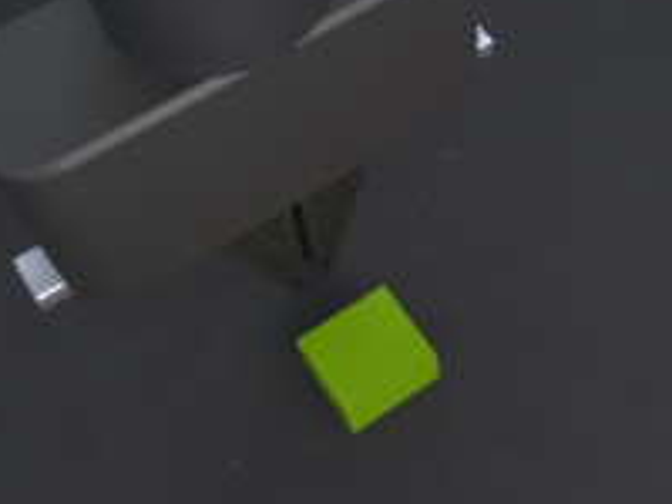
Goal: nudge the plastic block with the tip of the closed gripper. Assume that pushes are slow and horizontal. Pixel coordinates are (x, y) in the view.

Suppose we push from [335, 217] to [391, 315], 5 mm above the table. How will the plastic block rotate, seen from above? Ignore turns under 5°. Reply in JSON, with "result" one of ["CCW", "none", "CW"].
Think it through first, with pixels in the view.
In the view, it goes mostly down.
The center of mass is at [368, 358].
The push's line passes right of the center of mass.
Pushing down, right of the center of mass, turns it clockwise.
Answer: {"result": "CW"}
